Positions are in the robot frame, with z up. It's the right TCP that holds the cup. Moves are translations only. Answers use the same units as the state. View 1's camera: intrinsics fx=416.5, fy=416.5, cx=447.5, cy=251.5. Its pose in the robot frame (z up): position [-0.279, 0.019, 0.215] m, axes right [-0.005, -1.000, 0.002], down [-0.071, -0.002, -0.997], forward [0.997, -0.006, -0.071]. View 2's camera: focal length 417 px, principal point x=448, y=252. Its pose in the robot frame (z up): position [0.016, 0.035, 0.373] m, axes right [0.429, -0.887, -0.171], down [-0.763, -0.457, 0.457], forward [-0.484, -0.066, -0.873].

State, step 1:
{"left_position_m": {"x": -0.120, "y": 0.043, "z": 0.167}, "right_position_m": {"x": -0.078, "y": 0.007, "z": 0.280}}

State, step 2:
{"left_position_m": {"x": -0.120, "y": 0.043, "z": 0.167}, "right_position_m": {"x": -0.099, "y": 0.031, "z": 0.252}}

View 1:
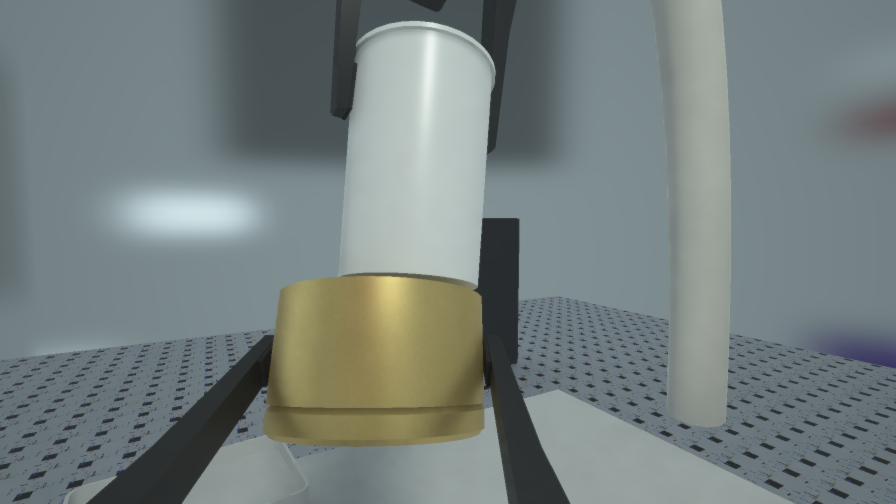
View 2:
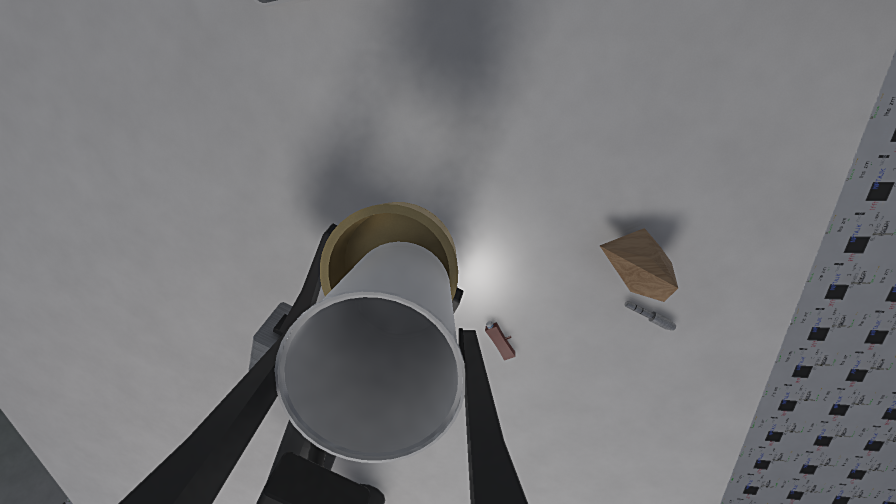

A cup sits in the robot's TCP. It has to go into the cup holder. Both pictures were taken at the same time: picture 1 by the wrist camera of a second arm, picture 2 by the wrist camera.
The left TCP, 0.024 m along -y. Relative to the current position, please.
{"x": 0.000, "y": -0.024, "z": 0.000}
